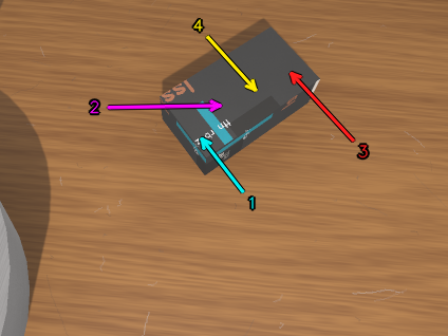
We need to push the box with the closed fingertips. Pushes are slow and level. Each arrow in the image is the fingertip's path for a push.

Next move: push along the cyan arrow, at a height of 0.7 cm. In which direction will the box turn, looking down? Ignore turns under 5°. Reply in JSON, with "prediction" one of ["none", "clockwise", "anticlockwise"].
{"prediction": "clockwise"}
